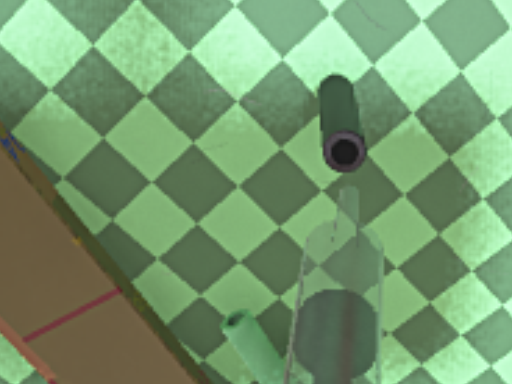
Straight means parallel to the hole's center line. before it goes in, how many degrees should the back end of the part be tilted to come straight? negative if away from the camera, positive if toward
+5.6°

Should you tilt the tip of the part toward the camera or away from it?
away

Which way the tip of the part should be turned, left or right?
It should be turned to the left.

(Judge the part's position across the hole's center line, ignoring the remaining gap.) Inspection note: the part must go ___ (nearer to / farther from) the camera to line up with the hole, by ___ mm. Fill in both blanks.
Nearer to, 1 mm

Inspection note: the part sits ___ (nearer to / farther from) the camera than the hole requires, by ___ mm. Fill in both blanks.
Farther from, 1 mm
